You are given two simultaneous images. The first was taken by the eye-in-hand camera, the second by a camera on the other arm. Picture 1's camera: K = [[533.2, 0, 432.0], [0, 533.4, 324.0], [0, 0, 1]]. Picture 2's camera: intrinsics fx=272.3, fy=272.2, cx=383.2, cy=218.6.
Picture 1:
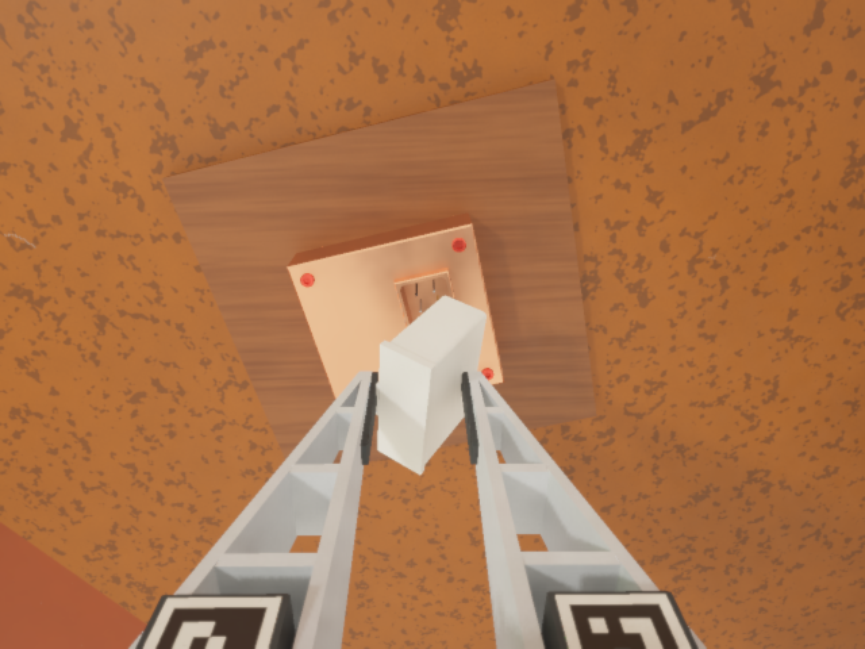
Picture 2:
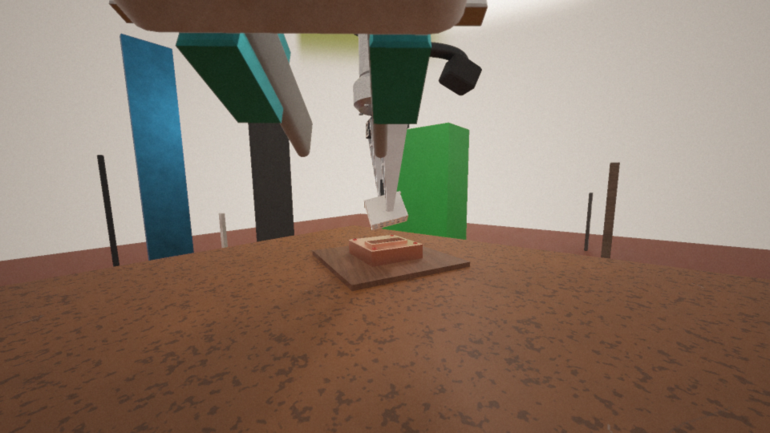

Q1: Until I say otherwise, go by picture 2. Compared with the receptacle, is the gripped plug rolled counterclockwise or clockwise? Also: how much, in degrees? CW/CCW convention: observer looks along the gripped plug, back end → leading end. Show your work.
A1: Across its leading end, its midline runs from [372, 227] to [407, 218]
Matched to the receptacle, that would run from [373, 224] to [405, 221]
So it's rolled about 21° clockwise
So: Clockwise, 21 degrees
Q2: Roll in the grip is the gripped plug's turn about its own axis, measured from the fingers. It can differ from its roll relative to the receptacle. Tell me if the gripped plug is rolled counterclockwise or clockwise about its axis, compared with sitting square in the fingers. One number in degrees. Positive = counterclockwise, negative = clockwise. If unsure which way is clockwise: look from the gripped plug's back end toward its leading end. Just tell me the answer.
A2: -4
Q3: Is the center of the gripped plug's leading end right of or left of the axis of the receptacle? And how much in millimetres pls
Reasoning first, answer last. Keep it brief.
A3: Leading end at [390, 223], receptacle at [386, 240]
Gap along the axis ≈ 19.6 mm
Pushed straight in, it lands at [390, 241]
Its miss has a component of 4.0 px right
Scale that way ≈ 0.94 px/mm
Offset = 4.0 / 0.94 = 4.3 mm
So: Right, 4.3 mm
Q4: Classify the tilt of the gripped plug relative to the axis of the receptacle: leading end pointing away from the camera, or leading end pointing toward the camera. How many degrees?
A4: Toward, 31 degrees
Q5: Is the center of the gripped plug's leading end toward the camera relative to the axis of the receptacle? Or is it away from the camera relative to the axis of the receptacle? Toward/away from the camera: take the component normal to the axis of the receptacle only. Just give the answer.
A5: Toward
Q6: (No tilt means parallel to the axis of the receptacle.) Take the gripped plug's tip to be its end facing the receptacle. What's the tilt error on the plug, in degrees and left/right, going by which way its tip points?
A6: 17° right
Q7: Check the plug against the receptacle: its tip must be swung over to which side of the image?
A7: Left
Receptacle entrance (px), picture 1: [435, 335]
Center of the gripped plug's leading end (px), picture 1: [457, 355]
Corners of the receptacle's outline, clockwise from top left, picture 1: [398, 286], [444, 276], [469, 379], [427, 388]
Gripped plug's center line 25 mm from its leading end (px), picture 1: [411, 404]
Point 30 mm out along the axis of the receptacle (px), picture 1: [438, 381]
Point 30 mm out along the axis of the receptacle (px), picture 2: [385, 212]
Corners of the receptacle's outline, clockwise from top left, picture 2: [366, 241], [398, 237], [405, 239], [372, 244]
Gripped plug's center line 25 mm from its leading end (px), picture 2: [383, 202]
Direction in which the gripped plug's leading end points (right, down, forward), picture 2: [0.29, 0.88, -0.38]
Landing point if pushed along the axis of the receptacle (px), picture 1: [454, 327]
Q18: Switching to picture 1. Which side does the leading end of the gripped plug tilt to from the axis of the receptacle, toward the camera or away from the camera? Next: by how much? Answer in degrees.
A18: Toward, 7 degrees
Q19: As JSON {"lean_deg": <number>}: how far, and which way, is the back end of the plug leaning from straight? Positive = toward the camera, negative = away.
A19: {"lean_deg": -7}
